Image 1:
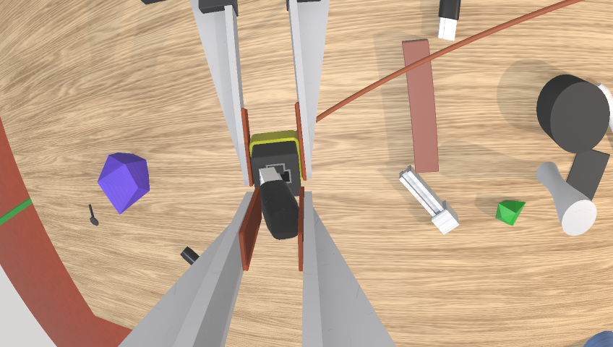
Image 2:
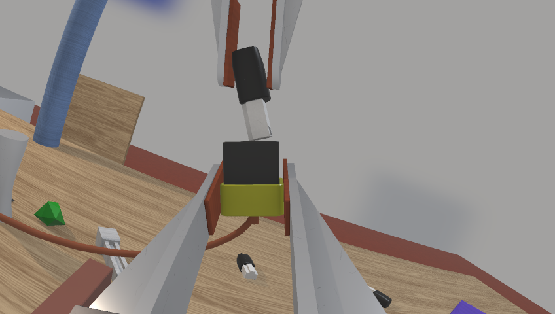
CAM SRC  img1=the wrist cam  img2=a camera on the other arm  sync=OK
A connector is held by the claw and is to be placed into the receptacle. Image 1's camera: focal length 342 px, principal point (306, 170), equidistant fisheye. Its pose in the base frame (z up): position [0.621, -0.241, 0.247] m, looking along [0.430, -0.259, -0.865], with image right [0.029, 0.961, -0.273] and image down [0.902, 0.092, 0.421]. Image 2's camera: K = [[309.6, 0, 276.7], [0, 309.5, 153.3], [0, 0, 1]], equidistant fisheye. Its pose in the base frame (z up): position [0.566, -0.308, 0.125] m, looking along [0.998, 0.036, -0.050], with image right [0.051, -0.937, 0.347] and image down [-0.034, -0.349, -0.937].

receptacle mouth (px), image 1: (276, 177)
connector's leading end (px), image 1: (267, 179)
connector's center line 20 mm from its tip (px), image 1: (276, 201)
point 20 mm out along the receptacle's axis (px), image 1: (277, 200)
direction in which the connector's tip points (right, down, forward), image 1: [-0.28, -0.41, 0.87]
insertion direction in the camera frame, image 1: [-0.09, -0.43, 0.90]
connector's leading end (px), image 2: (263, 138)
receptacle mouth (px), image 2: (252, 141)
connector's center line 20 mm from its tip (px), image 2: (253, 90)
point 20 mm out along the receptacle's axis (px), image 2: (252, 92)
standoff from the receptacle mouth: 1.2 mm
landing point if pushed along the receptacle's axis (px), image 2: (263, 141)
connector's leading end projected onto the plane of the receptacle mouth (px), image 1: (267, 178)
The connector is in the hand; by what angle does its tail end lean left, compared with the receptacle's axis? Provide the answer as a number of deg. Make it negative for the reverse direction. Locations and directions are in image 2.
10.9
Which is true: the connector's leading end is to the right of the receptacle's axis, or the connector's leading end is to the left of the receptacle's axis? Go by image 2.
right
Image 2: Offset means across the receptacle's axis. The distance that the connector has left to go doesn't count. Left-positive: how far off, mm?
-4.2 mm
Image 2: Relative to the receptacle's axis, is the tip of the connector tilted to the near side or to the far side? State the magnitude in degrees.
1.9 degrees to the near side
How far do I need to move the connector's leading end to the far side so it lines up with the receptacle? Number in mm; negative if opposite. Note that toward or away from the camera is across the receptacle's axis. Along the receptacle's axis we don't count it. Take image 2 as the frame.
0.5
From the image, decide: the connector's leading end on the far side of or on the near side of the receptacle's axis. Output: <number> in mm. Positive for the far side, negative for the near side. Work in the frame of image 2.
-0.5
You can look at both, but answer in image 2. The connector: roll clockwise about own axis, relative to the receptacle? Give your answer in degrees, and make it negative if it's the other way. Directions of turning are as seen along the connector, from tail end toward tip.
3.8
